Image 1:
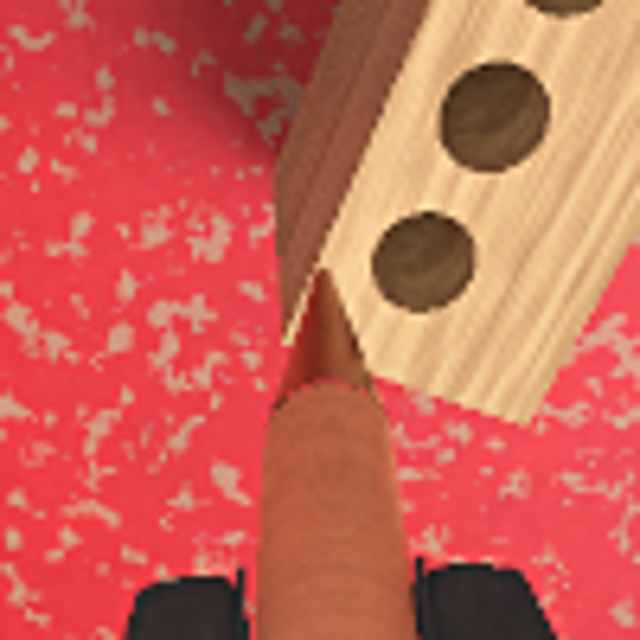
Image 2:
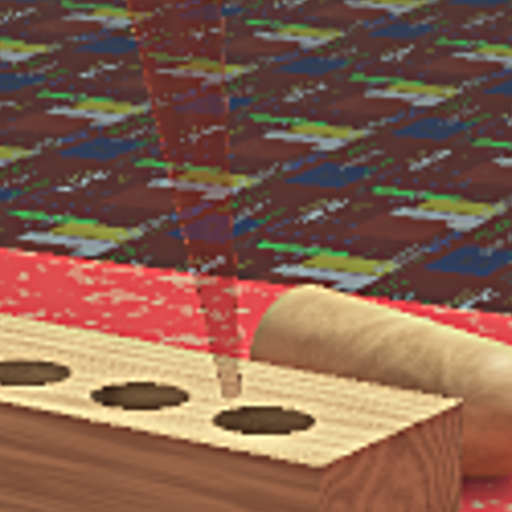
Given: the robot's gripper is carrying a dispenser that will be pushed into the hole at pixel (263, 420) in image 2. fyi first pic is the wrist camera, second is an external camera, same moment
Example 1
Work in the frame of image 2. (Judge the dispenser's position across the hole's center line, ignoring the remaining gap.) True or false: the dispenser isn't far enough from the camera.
True
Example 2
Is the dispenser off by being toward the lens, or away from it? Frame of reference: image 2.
Toward the lens, 11.9 mm.
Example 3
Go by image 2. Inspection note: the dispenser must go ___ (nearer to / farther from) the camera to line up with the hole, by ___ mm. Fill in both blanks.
Farther from, 11.9 mm
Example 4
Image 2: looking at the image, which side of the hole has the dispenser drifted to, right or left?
left
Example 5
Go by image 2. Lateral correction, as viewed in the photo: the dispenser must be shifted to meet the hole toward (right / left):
Right
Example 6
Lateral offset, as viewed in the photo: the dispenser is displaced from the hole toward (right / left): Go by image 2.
Left
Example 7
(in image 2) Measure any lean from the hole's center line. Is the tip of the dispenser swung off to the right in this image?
Yes.
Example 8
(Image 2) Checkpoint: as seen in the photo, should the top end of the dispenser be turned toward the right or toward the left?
right
